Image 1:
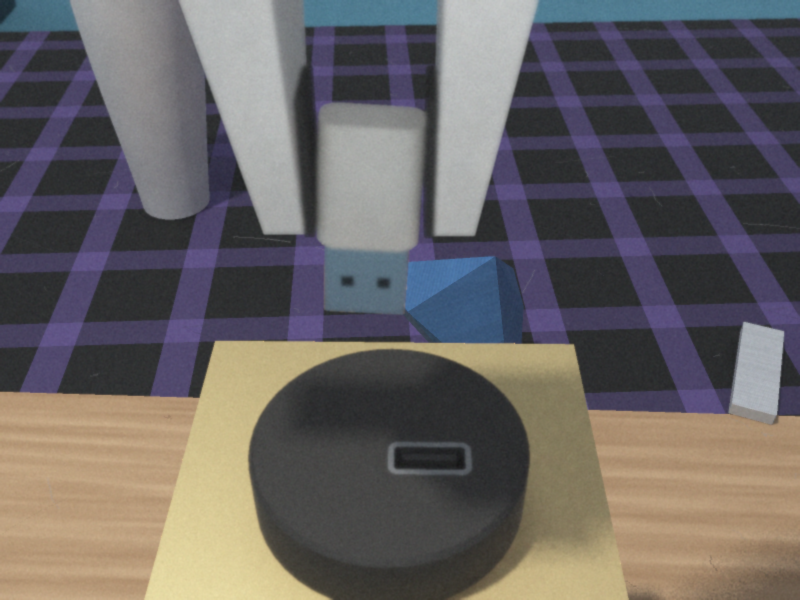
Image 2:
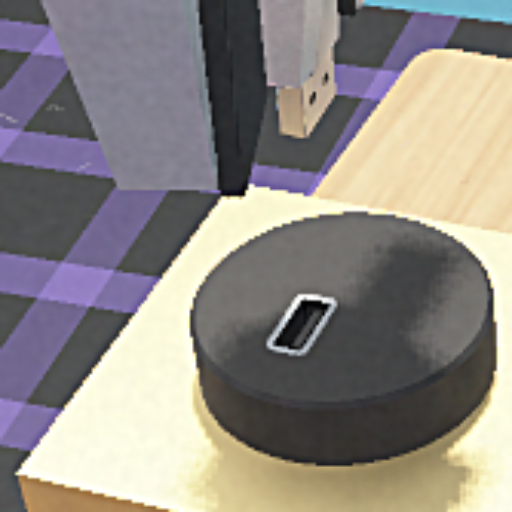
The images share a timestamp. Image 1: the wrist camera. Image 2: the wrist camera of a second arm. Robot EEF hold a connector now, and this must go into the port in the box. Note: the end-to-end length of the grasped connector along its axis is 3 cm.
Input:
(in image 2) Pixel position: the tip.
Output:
[308, 113]
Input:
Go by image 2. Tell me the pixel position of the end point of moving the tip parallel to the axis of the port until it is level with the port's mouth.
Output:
[329, 285]
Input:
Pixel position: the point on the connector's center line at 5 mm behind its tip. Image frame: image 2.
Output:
[306, 88]
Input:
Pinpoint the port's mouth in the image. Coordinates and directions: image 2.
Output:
[302, 324]
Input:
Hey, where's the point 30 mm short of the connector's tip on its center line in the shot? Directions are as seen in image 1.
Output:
[372, 119]
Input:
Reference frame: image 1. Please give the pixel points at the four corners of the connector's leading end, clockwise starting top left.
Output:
[326, 294], [404, 298], [404, 315], [324, 311]
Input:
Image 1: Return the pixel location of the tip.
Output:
[365, 304]
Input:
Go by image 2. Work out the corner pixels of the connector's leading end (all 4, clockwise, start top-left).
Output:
[310, 88], [336, 94], [306, 140], [279, 133]
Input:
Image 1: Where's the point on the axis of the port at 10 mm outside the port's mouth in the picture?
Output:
[430, 419]
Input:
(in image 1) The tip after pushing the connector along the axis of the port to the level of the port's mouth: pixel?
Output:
[370, 455]
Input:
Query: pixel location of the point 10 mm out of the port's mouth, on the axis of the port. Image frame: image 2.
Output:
[295, 277]
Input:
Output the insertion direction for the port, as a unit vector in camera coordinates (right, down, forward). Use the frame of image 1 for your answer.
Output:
[0.00, 0.77, 0.64]
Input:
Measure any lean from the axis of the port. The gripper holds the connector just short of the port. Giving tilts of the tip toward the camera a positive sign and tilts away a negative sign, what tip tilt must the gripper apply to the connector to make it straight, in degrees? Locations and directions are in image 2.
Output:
+5°
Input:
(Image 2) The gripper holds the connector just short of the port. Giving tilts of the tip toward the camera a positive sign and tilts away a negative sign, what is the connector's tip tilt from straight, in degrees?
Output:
-5°
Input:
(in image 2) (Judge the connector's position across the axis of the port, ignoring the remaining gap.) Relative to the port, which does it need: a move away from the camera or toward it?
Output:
toward
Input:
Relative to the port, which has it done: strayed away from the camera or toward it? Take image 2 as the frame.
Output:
away
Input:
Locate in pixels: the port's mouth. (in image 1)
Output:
[429, 458]
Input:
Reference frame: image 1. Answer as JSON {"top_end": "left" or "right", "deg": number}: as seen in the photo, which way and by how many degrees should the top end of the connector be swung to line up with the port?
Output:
{"top_end": "left", "deg": 3}
